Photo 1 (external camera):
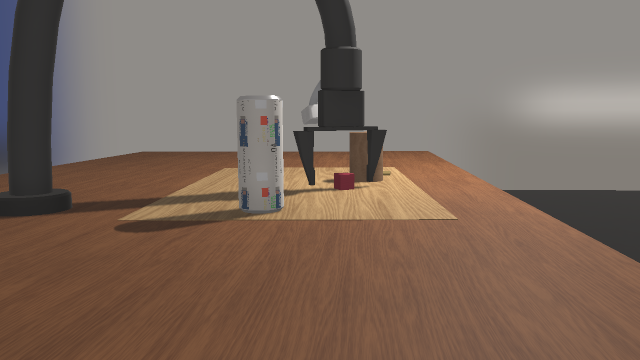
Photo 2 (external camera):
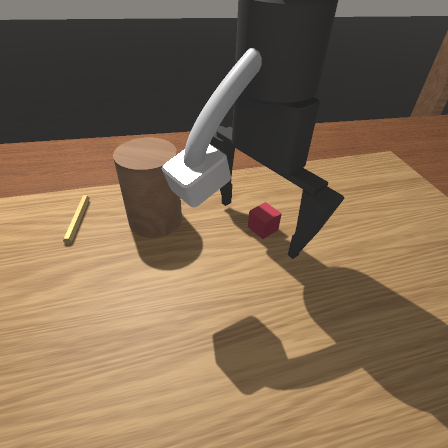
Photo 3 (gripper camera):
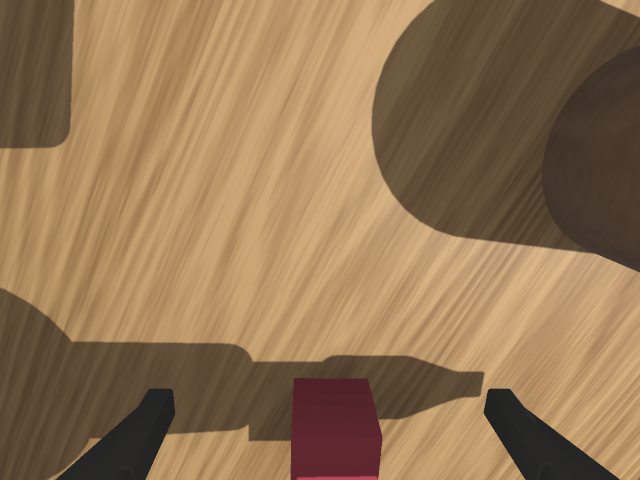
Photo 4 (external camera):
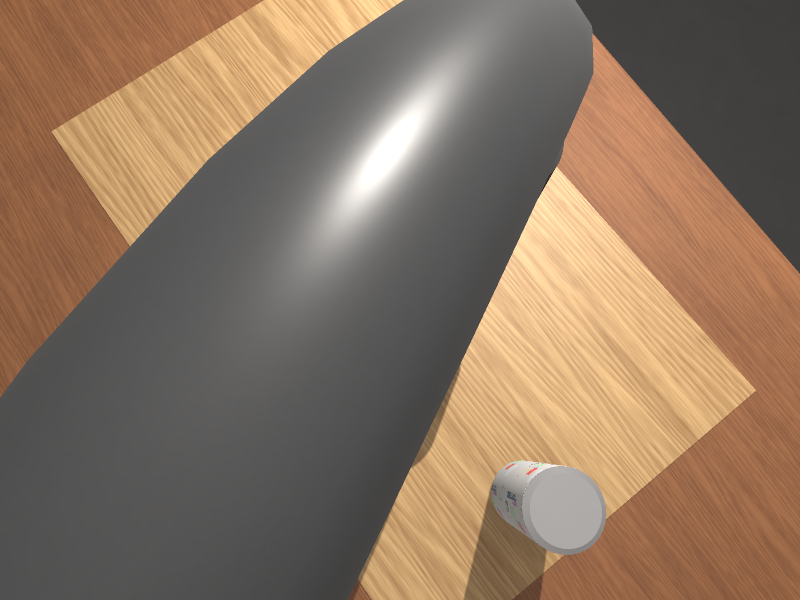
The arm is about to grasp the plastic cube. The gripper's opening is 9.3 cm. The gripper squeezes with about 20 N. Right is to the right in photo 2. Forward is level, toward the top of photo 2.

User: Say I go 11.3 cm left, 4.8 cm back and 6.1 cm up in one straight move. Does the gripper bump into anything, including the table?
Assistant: Yes.
